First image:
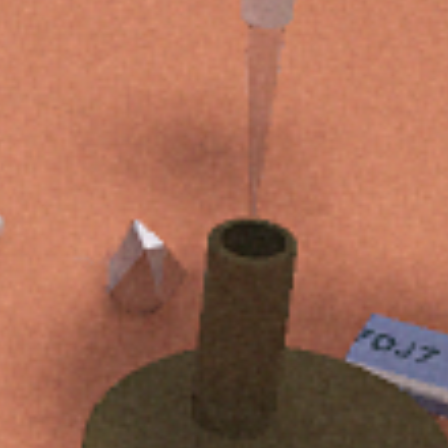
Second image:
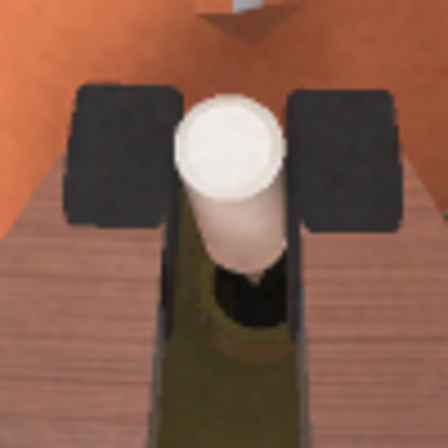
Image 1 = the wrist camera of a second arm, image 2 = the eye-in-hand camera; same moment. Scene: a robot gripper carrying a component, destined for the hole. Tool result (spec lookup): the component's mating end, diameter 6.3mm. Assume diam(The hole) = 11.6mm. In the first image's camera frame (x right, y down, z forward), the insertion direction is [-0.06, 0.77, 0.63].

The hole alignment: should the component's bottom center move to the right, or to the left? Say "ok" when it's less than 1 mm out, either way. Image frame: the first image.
ok
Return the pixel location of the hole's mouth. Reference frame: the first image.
[253, 240]
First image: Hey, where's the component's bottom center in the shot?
[252, 213]
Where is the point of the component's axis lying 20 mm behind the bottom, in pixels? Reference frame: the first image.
[260, 108]
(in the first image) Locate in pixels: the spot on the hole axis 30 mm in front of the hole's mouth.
[271, 83]
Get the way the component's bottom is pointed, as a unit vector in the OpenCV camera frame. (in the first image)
[-0.02, 0.78, 0.63]
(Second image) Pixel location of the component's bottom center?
[255, 278]
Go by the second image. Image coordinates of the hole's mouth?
[260, 283]
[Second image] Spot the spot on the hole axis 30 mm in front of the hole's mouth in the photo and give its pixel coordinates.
[263, 253]
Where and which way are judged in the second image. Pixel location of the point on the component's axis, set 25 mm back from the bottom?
[248, 248]
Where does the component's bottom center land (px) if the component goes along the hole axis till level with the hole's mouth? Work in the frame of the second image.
[254, 283]
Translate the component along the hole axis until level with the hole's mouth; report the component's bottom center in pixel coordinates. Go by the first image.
[249, 240]
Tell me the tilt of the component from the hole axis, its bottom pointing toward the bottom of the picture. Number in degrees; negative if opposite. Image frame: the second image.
1
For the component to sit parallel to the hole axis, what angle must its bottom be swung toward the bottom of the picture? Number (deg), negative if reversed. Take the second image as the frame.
-1
